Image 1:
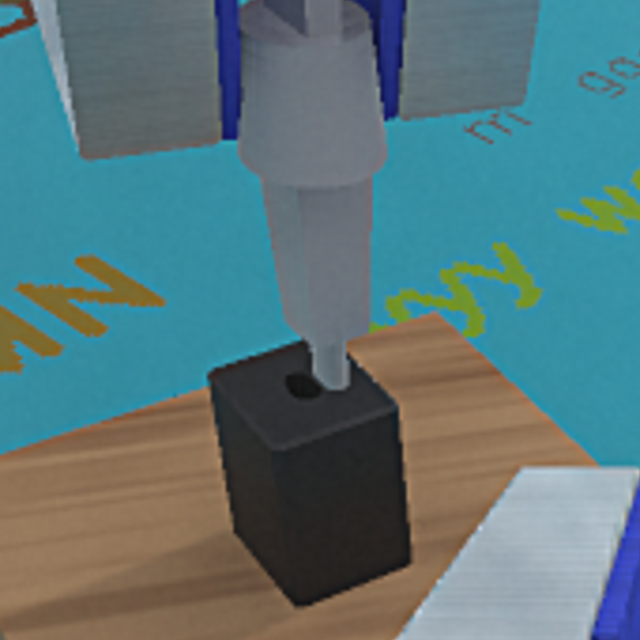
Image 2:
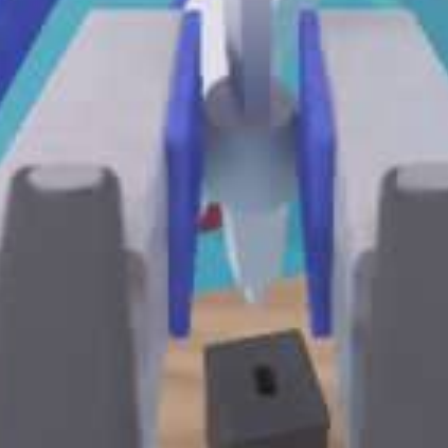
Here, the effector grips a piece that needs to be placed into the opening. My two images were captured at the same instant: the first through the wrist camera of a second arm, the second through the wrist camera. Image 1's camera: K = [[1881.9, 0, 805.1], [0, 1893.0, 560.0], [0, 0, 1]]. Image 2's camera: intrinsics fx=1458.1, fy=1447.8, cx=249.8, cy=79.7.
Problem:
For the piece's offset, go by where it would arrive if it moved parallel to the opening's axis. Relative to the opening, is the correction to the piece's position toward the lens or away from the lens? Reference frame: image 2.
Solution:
Toward the lens
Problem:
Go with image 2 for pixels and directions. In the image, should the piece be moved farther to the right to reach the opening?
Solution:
Yes
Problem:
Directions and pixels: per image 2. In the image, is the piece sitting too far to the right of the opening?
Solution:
No
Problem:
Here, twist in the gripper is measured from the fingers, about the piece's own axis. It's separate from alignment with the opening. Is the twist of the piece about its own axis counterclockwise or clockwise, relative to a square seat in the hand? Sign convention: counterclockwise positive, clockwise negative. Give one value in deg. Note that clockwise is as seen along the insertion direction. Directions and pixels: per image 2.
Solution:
+16
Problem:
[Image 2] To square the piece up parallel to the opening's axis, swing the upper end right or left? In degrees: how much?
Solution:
Right, 2°
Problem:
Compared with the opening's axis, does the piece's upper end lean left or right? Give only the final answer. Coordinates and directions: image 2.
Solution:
Left
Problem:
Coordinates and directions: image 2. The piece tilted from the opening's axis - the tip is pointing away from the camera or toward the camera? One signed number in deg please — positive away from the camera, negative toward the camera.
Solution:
0
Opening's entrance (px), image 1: (301, 386)
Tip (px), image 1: (331, 378)
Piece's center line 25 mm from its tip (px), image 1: (307, 71)
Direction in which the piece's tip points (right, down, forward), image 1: [-0.09, 0.77, 0.63]
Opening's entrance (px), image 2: (266, 380)
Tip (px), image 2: (255, 296)
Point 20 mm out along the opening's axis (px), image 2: (270, 257)
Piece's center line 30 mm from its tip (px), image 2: (249, 93)
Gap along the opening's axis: 5.3 mm
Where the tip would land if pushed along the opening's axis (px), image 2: (254, 327)
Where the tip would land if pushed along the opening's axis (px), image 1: (337, 434)
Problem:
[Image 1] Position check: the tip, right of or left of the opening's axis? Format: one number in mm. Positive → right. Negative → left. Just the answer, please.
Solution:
+2.3
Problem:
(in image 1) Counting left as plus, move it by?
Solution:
2.3 mm
